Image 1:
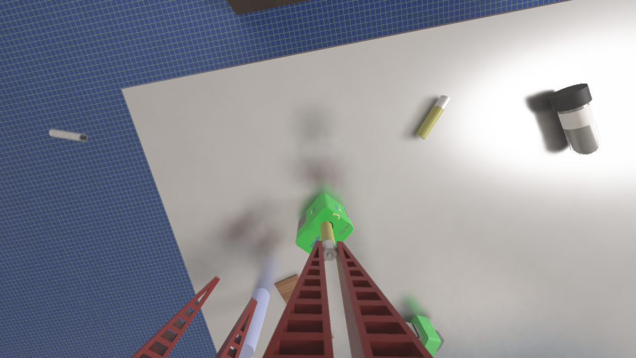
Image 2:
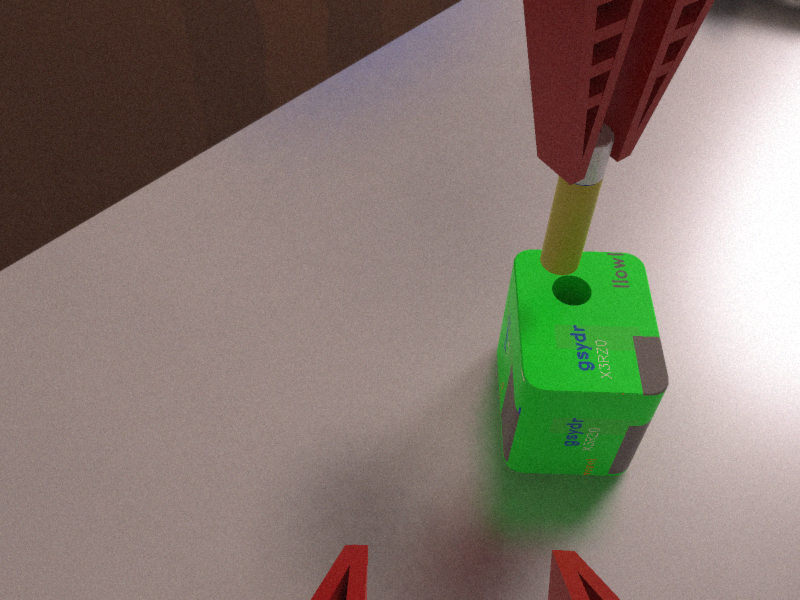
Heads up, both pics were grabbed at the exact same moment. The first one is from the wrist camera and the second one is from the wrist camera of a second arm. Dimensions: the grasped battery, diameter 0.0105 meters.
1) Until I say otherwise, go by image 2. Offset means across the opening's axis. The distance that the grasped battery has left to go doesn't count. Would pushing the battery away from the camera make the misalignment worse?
Yes
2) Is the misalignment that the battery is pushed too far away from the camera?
Yes
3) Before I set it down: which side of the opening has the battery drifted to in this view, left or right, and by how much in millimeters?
Left, 5.2 millimeters
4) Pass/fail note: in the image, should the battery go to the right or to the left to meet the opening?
To the right
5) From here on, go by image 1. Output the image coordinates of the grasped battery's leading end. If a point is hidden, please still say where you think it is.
[325, 226]
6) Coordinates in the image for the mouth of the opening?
[327, 226]
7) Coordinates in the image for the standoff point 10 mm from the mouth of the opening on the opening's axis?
[328, 231]
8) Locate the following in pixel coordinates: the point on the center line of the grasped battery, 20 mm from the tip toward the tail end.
[327, 237]
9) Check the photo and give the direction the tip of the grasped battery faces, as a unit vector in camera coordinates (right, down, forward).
[-0.01, -0.23, 0.97]
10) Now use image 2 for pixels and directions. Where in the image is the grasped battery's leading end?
[559, 261]
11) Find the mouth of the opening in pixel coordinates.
[571, 290]
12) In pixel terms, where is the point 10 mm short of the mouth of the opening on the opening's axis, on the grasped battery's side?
[578, 266]
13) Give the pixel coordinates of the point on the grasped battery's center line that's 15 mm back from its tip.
[569, 222]
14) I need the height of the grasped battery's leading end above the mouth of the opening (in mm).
9.0 mm
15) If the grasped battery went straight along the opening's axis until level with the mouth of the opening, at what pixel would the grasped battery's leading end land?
[553, 283]
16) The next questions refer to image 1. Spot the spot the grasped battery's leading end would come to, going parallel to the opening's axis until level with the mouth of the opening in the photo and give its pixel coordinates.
[325, 221]
